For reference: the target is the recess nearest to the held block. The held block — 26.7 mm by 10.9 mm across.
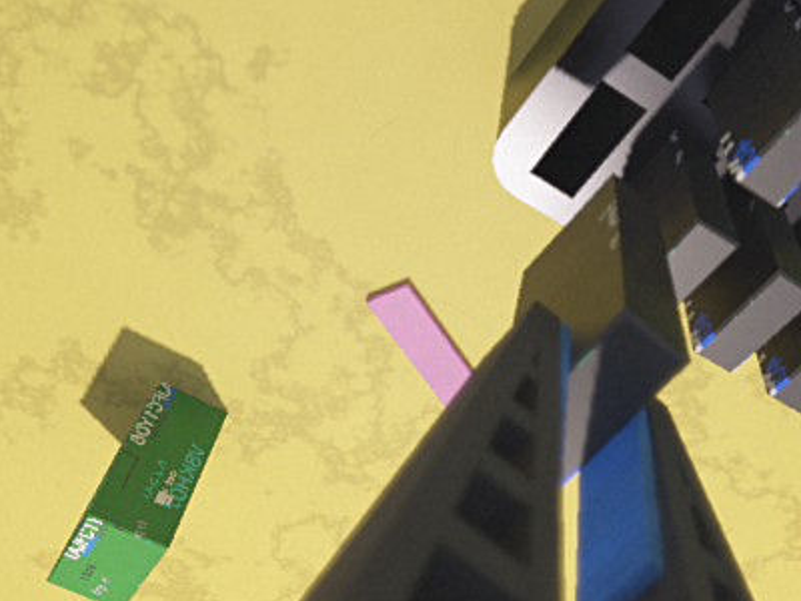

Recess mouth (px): (586, 142)
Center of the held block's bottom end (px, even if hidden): (588, 238)
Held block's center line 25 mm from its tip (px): (587, 287)
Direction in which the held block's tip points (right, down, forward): [0.09, -0.31, 0.95]
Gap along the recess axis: 0.039 m
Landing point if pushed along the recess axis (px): (583, 146)
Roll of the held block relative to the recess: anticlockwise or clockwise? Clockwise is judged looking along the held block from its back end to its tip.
Clockwise
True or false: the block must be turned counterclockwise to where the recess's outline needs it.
True
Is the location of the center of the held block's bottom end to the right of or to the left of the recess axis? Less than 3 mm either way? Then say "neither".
neither
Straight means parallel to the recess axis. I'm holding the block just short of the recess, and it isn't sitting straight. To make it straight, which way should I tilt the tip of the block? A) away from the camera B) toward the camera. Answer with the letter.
B
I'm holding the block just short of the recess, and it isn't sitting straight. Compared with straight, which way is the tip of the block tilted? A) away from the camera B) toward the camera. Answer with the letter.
A
